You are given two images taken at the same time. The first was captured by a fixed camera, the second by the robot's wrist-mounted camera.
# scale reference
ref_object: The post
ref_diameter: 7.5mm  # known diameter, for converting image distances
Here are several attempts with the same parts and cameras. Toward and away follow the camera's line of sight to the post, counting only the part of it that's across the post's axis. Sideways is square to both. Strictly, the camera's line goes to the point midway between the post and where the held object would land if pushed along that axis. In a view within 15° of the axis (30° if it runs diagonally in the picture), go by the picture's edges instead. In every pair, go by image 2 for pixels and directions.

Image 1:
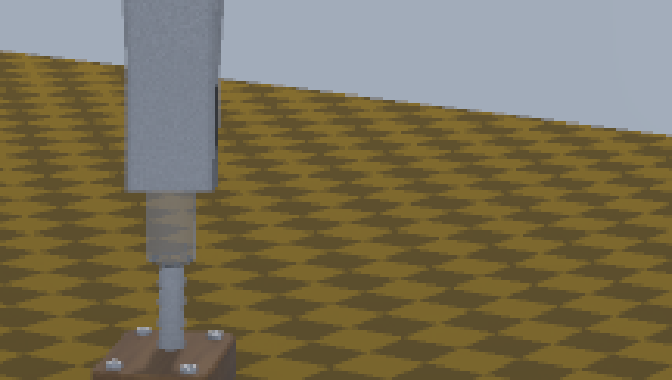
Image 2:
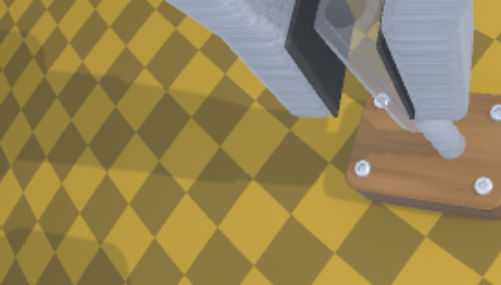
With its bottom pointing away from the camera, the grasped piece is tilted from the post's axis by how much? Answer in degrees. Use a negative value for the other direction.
0

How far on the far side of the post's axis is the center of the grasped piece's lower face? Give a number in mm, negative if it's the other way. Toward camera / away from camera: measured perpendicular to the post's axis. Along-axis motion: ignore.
0.0

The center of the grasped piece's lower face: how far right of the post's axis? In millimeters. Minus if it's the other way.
0.0
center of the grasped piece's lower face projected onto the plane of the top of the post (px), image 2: (422, 109)

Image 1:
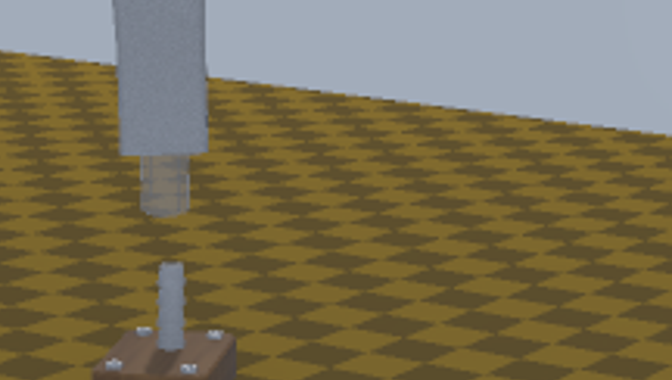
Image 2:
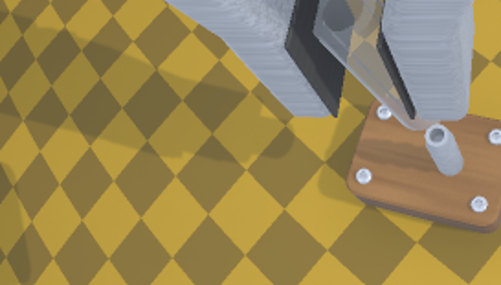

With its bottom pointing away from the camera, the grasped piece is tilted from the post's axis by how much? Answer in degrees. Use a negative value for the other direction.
-6

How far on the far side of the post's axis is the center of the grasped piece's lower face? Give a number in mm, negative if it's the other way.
1.8
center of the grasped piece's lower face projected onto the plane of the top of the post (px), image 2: (434, 128)

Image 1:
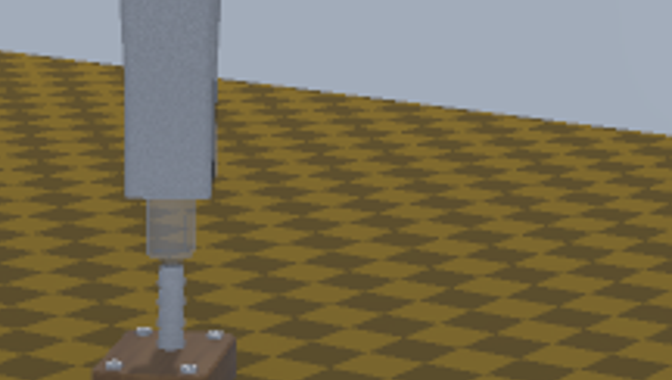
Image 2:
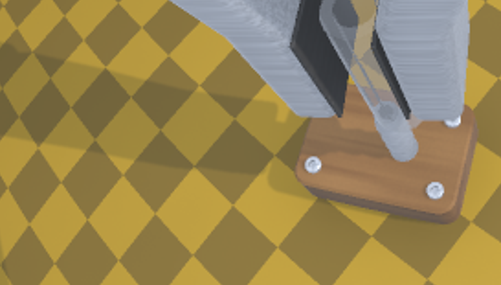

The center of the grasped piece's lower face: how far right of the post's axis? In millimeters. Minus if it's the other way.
3.7
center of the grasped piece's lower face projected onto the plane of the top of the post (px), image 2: (402, 110)

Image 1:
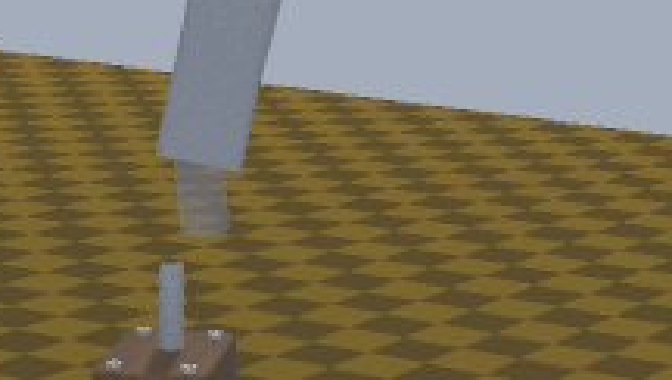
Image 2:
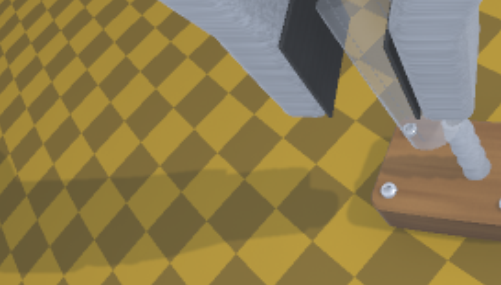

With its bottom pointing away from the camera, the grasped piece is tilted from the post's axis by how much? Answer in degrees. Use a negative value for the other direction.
-9

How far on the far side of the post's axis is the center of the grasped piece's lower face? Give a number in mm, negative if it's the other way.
-7.9

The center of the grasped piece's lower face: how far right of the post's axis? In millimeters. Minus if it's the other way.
-4.3
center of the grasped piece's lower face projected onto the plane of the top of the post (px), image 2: (448, 152)

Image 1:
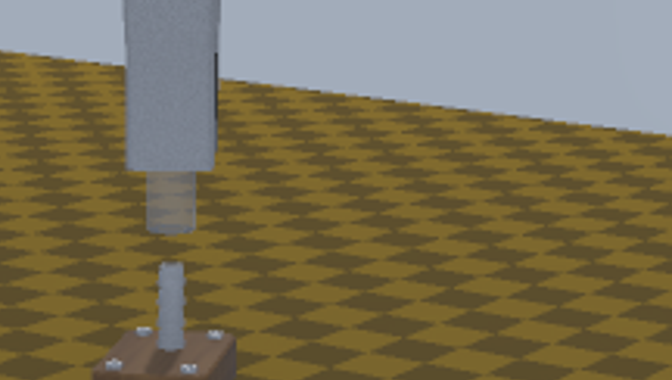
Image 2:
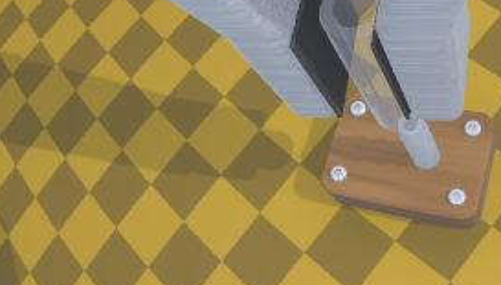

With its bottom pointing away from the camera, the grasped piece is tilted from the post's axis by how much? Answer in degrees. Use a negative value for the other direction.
0

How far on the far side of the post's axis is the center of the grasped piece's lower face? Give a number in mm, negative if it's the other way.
0.0

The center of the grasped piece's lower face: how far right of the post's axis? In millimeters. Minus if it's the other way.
0.0
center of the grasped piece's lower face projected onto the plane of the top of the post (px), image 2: (409, 123)

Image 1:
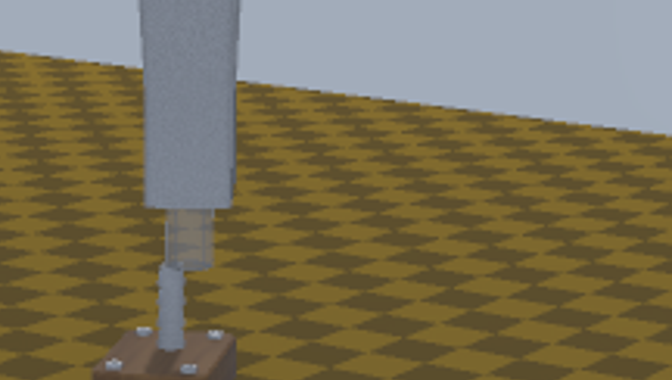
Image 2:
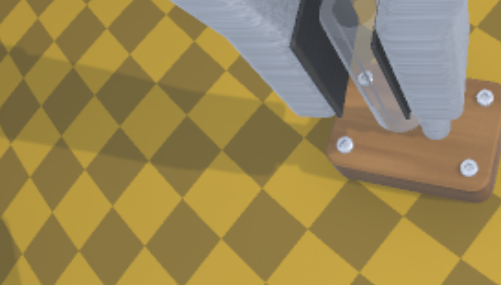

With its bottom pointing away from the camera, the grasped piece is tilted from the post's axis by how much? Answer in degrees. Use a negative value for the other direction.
0

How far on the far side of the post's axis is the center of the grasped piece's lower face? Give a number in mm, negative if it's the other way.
-2.6

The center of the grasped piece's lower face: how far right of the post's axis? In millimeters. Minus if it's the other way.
-5.7
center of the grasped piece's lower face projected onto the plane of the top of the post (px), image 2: (402, 108)
